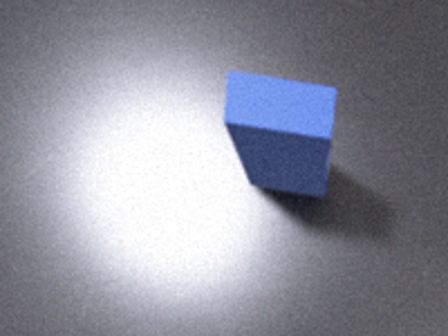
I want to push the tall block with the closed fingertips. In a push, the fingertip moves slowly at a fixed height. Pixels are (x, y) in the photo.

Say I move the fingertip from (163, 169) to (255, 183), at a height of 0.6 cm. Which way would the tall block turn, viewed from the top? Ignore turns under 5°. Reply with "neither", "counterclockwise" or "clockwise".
counterclockwise
